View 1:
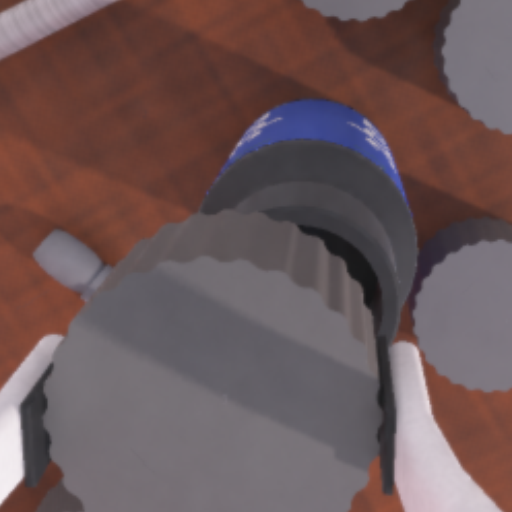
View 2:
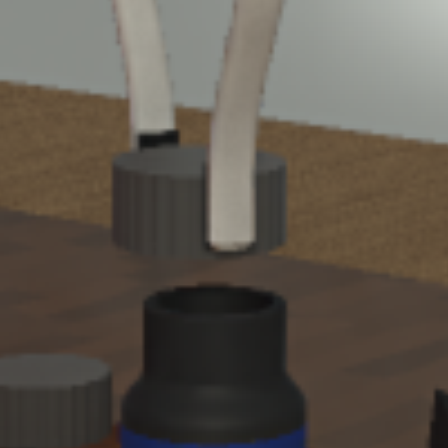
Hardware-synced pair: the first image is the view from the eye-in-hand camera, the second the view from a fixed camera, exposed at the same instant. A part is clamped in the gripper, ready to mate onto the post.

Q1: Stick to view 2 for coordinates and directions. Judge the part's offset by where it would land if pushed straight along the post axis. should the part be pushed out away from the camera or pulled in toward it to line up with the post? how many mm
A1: pulled in toward the camera, 7.5 mm

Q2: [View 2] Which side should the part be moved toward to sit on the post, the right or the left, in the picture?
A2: right

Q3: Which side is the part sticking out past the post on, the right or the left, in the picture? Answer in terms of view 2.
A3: left
